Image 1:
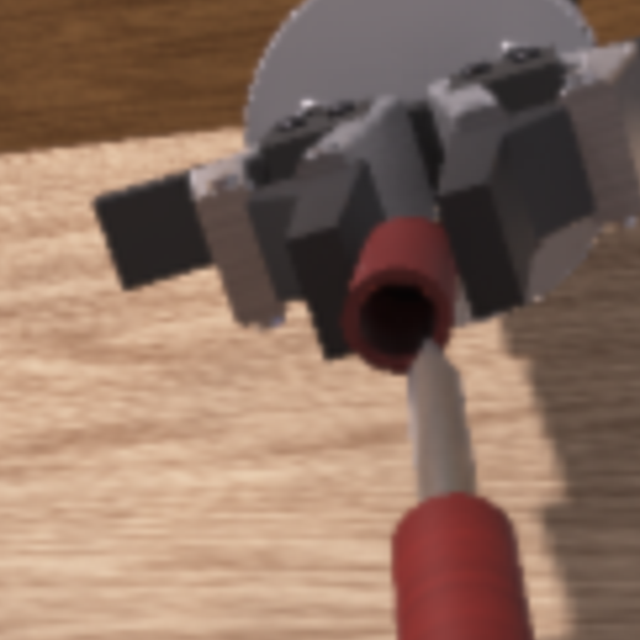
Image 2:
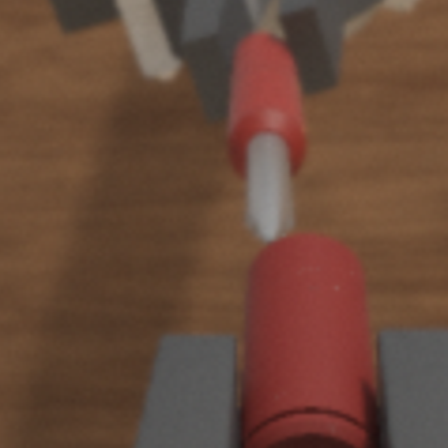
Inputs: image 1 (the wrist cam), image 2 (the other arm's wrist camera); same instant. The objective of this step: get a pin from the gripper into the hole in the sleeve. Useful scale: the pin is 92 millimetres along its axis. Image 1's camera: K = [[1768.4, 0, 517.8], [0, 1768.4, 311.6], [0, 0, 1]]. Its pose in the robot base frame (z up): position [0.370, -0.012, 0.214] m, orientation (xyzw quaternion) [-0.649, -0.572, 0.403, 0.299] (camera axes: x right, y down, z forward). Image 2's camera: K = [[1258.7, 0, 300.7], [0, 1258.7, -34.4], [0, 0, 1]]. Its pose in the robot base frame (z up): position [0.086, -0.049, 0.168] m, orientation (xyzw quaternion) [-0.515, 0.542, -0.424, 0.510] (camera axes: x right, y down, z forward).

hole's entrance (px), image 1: [397, 321]
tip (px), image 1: [429, 342]
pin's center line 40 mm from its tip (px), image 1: [457, 576]
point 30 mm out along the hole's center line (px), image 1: [378, 410]
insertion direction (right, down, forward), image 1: [-0.01, -0.26, 0.96]
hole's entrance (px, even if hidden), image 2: [305, 284]
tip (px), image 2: [270, 242]
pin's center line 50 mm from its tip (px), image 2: [265, 121]
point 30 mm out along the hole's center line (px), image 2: [301, 136]
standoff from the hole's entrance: 9 mm
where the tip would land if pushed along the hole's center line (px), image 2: [270, 292]
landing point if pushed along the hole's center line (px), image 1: [432, 320]
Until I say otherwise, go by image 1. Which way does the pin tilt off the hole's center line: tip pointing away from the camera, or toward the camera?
toward
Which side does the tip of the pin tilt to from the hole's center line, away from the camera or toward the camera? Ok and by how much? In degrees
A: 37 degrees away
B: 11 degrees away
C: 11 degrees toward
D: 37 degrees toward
C
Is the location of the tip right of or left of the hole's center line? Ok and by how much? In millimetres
right, 4 mm
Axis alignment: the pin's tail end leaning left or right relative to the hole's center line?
right
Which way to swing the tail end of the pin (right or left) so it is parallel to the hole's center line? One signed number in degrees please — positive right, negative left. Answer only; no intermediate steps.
-8
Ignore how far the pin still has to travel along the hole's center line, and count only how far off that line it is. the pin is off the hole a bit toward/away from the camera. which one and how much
toward, 1 mm
